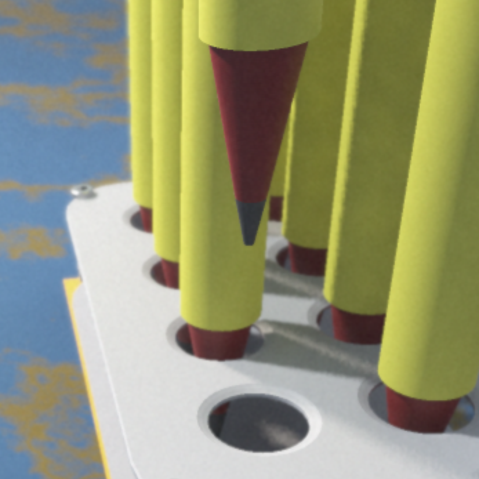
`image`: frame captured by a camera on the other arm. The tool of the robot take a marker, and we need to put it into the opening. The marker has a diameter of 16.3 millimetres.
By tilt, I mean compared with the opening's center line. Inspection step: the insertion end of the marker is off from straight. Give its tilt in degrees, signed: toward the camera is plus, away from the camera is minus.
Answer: -2°
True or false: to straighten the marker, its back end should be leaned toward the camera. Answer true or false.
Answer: false
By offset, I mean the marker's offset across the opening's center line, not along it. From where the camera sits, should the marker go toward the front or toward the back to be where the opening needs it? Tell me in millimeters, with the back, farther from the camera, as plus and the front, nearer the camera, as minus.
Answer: +1.3 mm
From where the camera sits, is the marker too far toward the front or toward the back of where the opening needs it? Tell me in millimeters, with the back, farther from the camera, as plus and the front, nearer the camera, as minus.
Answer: -1.3 mm
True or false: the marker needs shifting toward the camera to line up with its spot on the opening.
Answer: False
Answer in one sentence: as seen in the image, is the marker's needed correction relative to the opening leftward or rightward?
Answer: Its needed correction is rightward.
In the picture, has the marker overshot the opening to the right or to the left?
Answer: It has overshot to the left.
